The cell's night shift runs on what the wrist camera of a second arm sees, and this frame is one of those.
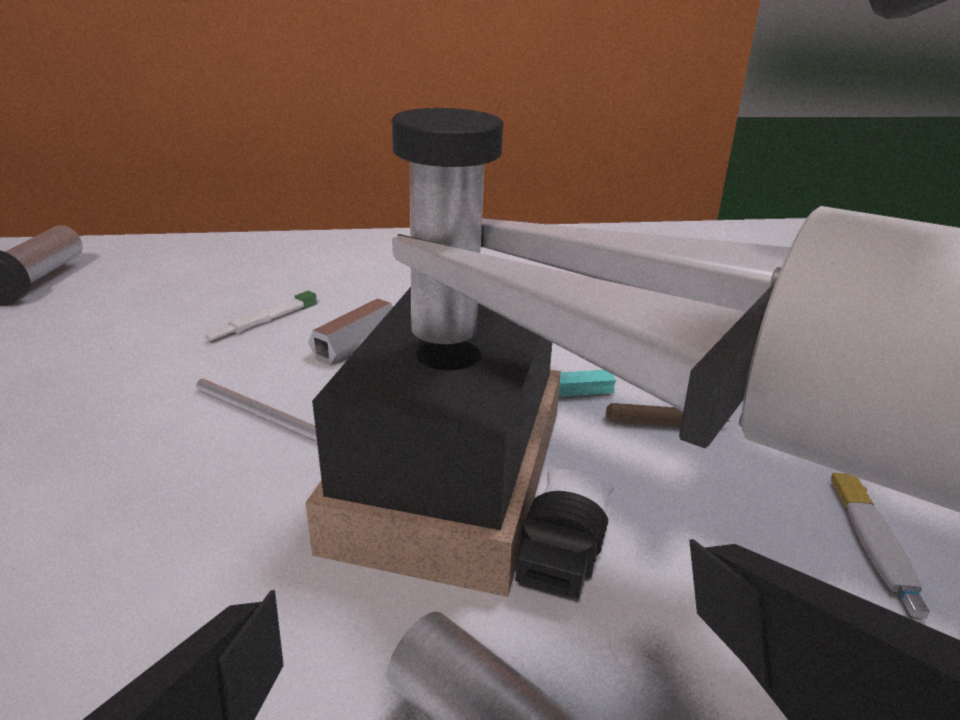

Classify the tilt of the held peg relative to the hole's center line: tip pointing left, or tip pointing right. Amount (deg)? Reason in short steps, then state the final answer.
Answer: Tip at [444, 327]
50 mm back along its center line: [446, 183]
If it were straight, that would be at [443, 181]
The difference has a component of 3.0 px right
At about 3.28 px/mm, that's 3.0 / 3.28 = 0.9 mm
Its top leans asin(0.9 / 50) = 1° that way, so its tip points left
Answer: left, 1°
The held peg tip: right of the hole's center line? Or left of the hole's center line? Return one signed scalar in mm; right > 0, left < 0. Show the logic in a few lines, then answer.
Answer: Tip at [444, 327], hole at [448, 354]
Gap along the axis ≈ 9.5 mm
Pushed straight in, it lands at [444, 352]
Its miss has a component of 4.7 px left
Scale that way ≈ 2.87 px/mm
Offset = 4.7 / 2.87 = 1.6 mm
Answer: -1.6
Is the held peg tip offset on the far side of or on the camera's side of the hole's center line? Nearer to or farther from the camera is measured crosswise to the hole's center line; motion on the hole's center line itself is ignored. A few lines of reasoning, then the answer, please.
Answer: Tip at [444, 327], hole at [448, 354]
Gap along the axis ≈ 9.5 mm
Pushed straight in, it lands at [444, 352]
Its miss has a component of 2.1 px away from the camera
Scale that way ≈ 1.38 px/mm
Offset = 2.1 / 1.38 = 1.5 mm
Answer: far side
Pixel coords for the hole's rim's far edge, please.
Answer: [448, 339]
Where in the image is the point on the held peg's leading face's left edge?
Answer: [411, 327]
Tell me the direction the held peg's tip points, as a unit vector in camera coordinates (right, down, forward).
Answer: [-0.04, 0.86, 0.51]
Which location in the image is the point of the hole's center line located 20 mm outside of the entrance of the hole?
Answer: [449, 301]
